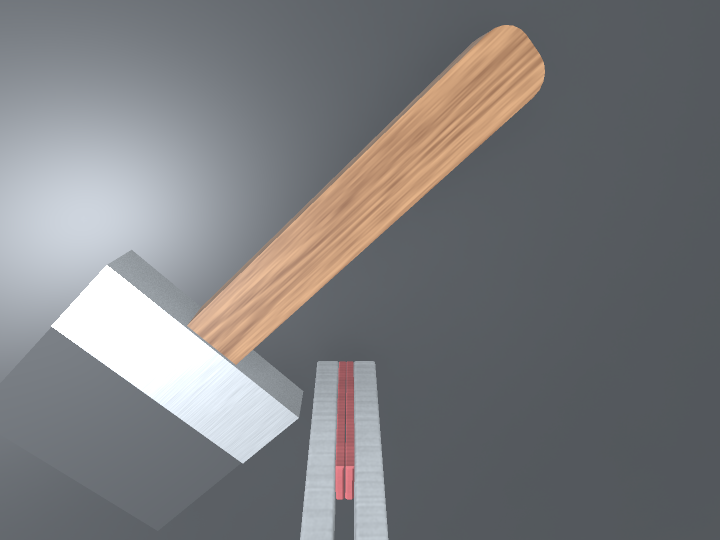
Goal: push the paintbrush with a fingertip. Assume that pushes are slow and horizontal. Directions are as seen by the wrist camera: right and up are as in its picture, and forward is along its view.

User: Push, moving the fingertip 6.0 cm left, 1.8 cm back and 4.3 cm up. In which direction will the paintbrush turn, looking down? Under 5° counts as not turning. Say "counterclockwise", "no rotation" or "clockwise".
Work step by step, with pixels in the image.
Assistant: The push goes from [346, 376] to [119, 232].
In the image, it goes mostly left.
The center of mass is at [207, 345]. Projected to the push's height, it's at [205, 349].
The push's line passes above the center of mass.
Pushing left, above the center of mass, turns it counterclockwise.
Answer: counterclockwise
